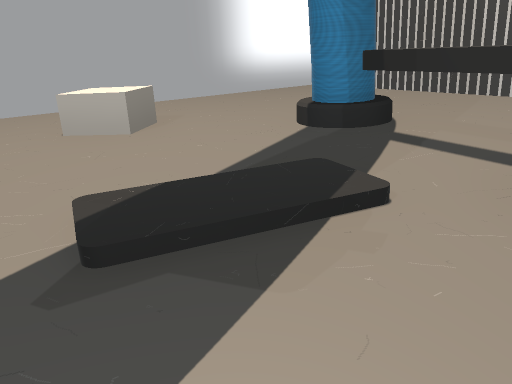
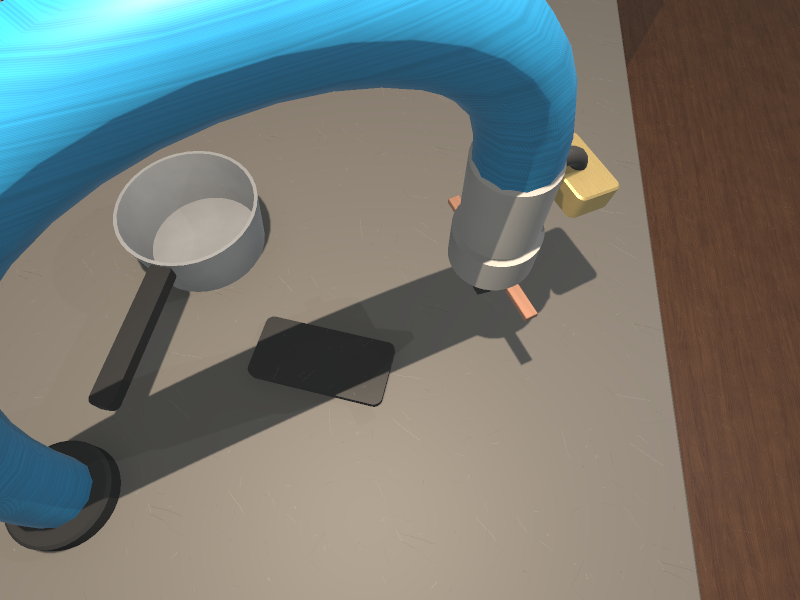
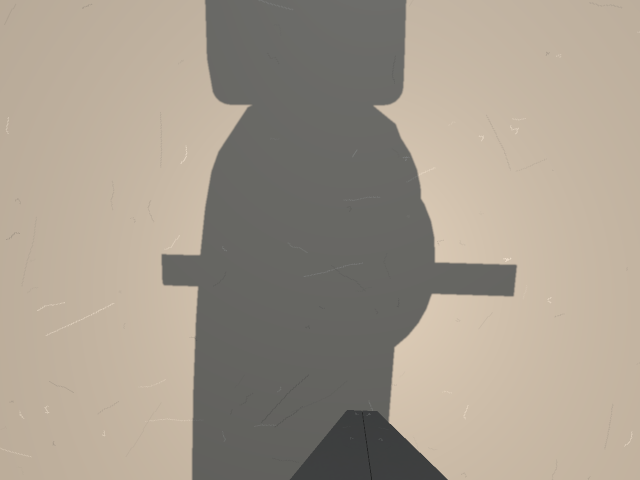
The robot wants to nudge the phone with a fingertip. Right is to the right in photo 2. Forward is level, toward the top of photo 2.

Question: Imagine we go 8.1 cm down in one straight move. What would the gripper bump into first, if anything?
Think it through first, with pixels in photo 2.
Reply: Path of the gripper's tip: [480, 289] to [470, 325]
Height above the table: 6.4 cm to -1.7 cm
After 6.4 cm, a finger hits the table at [468, 320].
Answer: The table
